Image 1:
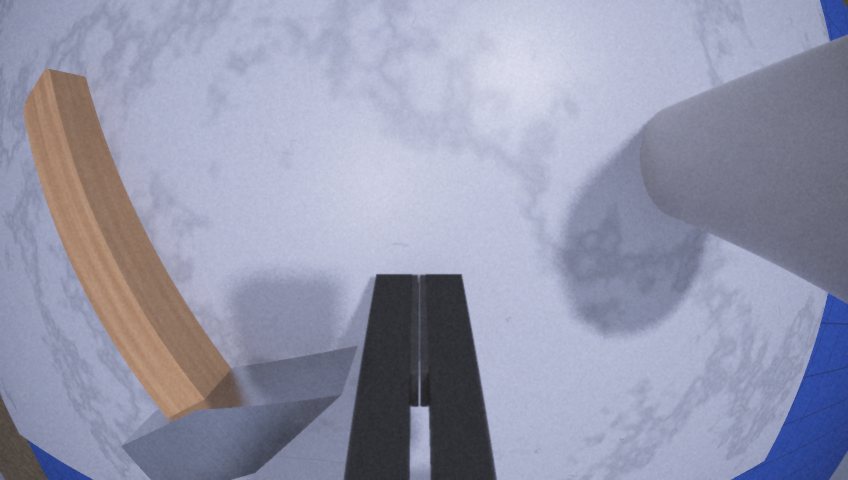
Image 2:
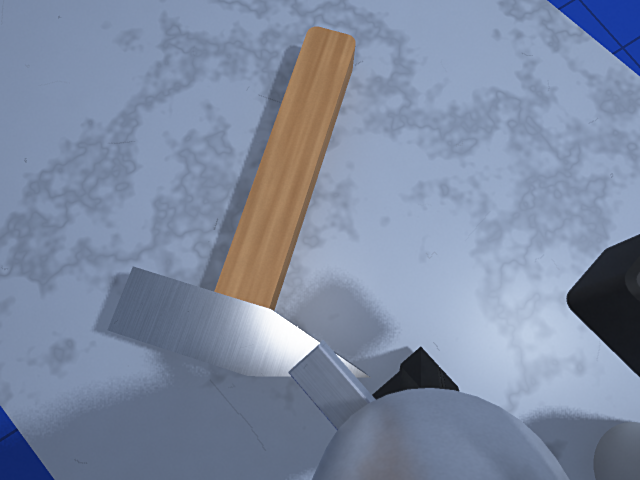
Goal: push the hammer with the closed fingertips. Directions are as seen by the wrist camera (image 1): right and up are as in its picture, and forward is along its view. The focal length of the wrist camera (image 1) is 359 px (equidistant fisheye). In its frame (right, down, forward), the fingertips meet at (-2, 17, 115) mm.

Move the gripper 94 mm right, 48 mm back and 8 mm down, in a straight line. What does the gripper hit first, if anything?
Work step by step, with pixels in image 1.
Path of the gripper's tip: (419, 291) to (755, 328)
Height above the table: 7 mm to 57 mm
Nothing is in the way.
Answer: Nothing
